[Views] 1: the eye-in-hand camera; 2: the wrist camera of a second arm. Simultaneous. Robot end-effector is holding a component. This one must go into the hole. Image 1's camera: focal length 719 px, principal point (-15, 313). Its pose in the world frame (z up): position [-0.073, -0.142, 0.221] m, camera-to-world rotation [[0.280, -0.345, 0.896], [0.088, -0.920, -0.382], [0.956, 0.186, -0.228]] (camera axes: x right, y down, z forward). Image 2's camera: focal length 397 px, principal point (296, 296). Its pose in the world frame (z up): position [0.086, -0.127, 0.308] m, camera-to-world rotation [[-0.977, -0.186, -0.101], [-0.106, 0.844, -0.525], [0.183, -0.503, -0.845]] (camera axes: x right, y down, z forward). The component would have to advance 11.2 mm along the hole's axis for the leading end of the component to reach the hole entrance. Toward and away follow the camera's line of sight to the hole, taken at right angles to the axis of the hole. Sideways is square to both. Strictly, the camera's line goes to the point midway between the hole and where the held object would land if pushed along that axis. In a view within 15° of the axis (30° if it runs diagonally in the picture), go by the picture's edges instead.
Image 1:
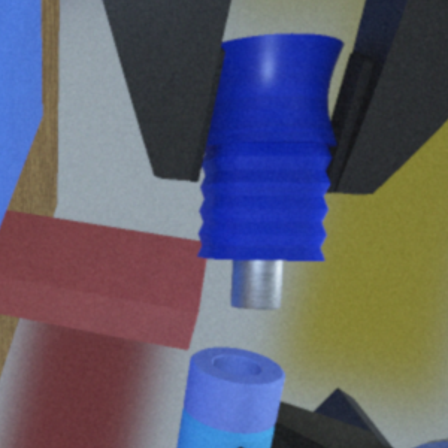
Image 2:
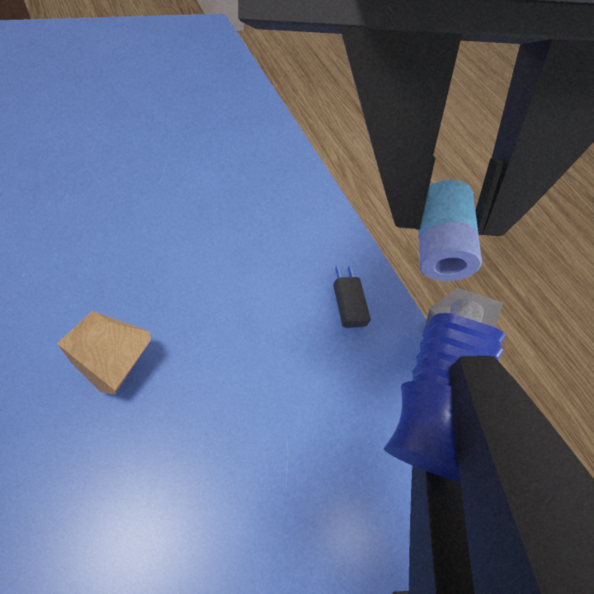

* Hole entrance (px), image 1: (237, 364)
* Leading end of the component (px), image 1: (255, 307)
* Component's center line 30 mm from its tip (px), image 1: (266, 103)
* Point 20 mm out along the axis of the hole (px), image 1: (258, 245)
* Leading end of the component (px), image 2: (467, 307)
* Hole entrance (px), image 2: (450, 266)
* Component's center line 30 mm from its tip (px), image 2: (439, 430)
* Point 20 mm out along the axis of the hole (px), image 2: (456, 340)
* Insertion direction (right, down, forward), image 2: [0.12, -0.87, 0.48]
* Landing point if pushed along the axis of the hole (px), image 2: (463, 267)
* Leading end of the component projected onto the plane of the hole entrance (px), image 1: (242, 373)
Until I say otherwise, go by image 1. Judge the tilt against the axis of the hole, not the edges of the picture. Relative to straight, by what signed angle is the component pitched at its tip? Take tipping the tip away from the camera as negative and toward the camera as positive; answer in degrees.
+13°
